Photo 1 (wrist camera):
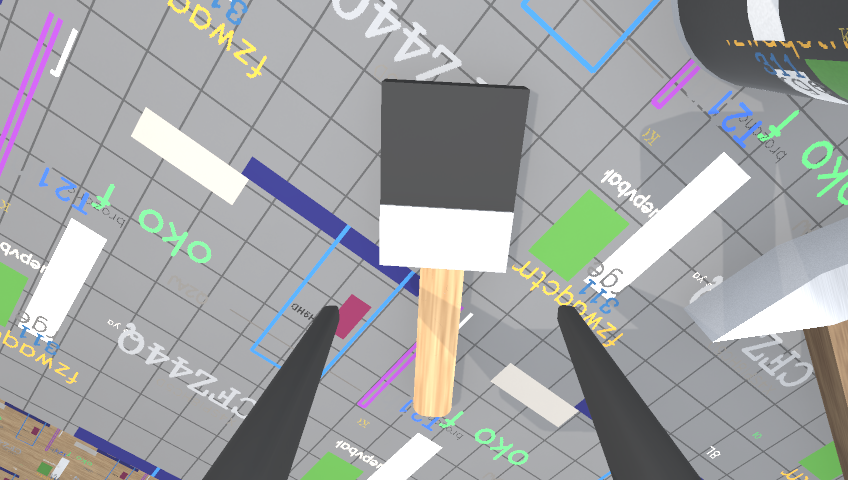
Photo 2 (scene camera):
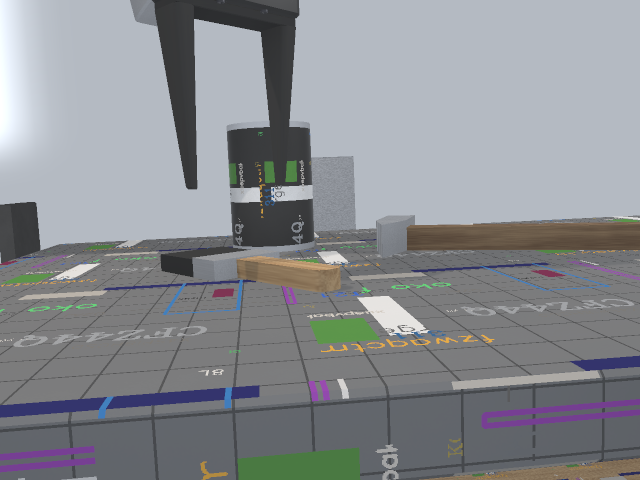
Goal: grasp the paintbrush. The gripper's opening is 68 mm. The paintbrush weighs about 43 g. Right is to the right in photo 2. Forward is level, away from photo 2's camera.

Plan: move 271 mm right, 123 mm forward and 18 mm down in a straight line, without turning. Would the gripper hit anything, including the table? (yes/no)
no
